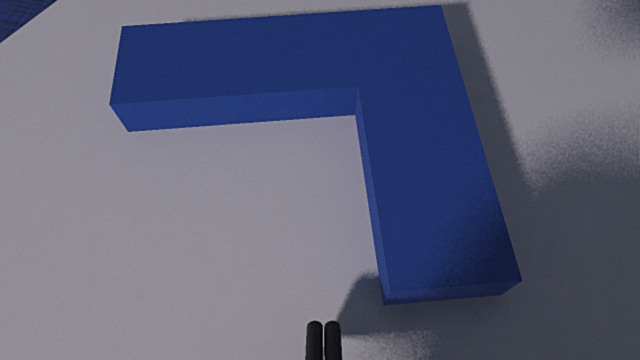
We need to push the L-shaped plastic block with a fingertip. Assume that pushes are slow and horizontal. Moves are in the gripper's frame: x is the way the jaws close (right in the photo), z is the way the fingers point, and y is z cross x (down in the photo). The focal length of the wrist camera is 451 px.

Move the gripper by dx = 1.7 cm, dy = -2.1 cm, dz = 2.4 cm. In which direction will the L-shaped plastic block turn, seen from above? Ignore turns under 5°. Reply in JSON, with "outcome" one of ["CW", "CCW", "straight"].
{"outcome": "CCW"}

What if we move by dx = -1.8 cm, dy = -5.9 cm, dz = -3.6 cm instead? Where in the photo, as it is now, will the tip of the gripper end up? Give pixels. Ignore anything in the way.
(120, 78)

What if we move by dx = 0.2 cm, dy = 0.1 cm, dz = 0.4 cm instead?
(333, 328)

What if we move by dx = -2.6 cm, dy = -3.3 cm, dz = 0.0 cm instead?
(183, 190)
